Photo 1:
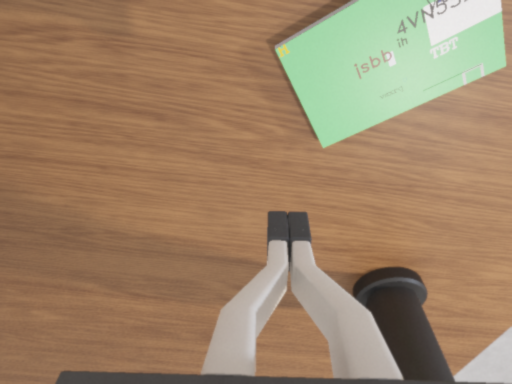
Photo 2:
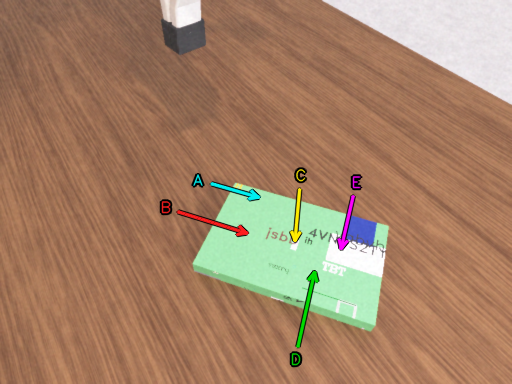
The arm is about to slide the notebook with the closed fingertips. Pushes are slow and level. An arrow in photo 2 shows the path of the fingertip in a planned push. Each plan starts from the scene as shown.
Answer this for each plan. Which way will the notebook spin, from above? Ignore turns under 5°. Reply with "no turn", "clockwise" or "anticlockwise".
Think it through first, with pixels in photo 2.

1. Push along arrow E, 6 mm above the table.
Center of mass: (294, 247)
Path: (353, 196) to (341, 248)
Looking along the push, its line passes 38 mm left of the center of mass.
Pushing on the left turns it clockwise.
Answer: clockwise

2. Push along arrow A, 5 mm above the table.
Center of mass: (294, 247)
Path: (212, 183) to (258, 197)
Looking along the push, its line passes 43 mm left of the center of mass.
Pushing on the left turns it clockwise.
Answer: clockwise
